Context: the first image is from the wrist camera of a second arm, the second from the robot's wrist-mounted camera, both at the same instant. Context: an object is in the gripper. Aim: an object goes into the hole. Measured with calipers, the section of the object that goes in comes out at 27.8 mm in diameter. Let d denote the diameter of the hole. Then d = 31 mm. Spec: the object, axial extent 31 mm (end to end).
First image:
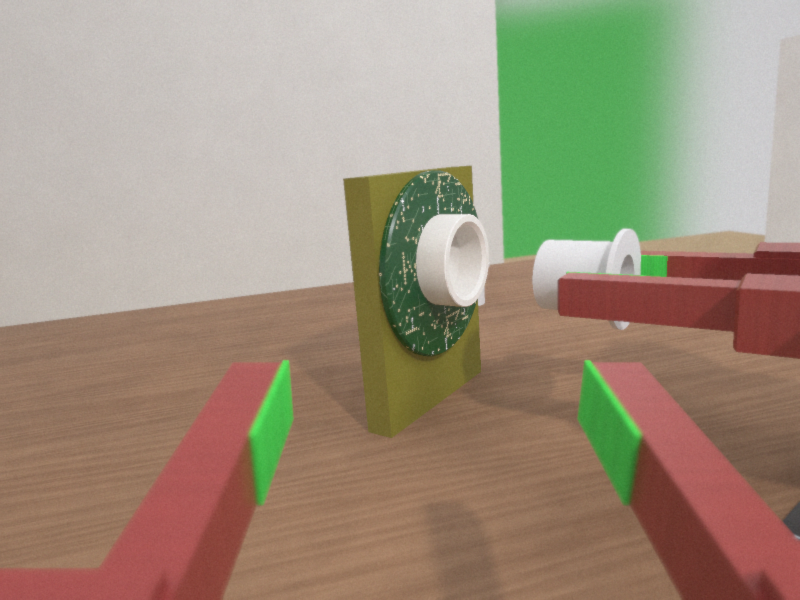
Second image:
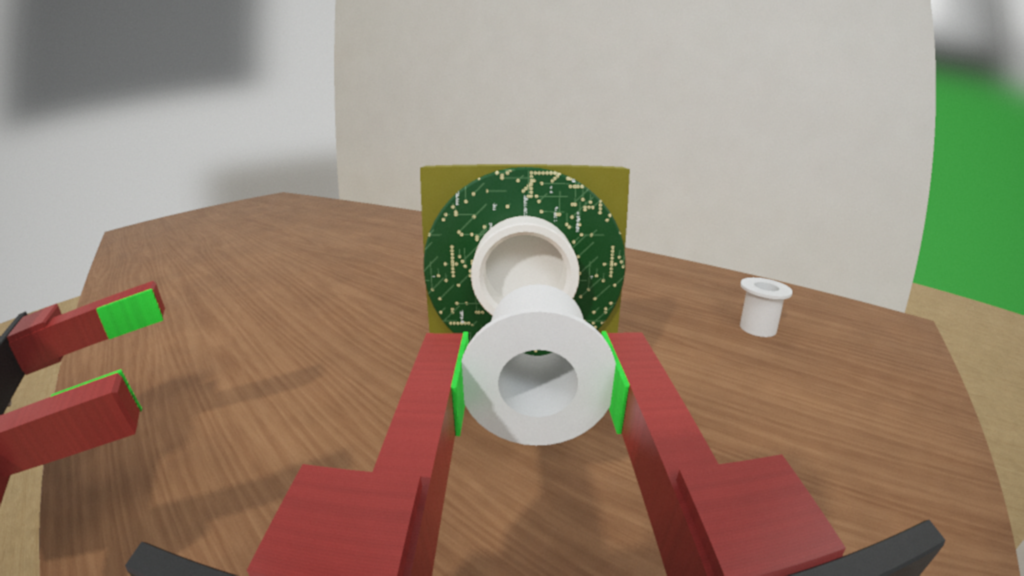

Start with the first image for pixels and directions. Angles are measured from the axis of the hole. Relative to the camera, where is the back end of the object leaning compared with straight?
Toward the camera
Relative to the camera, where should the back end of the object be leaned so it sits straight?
Away from the camera
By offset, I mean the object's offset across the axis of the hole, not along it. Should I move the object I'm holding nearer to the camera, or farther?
I should move it nearer.
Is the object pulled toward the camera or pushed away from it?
pushed
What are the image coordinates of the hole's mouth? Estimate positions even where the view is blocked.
x=468, y=261
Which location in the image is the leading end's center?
x=547, y=274
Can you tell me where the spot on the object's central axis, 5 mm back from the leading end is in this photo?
x=559, y=275
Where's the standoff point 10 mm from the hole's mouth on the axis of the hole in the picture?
x=489, y=261
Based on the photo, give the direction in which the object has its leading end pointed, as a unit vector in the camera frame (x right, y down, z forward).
[-0.80, -0.09, 0.60]
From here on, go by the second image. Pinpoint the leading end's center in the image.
x=537, y=328
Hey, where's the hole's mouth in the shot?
x=525, y=276
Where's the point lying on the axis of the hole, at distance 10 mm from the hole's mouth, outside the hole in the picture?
x=526, y=285
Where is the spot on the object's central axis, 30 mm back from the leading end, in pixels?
x=538, y=382
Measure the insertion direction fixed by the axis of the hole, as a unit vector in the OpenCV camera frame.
[0.00, -0.34, 0.94]
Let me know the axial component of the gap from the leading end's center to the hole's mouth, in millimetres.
34.2 mm
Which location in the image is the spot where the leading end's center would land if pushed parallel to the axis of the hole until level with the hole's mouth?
x=532, y=289
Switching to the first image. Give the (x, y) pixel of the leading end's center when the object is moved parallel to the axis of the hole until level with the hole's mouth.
x=472, y=270
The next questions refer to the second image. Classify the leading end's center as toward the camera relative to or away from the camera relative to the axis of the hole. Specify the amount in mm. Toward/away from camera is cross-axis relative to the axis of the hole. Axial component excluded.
Away, 5.1 mm
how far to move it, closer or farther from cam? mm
closer, 5.1 mm
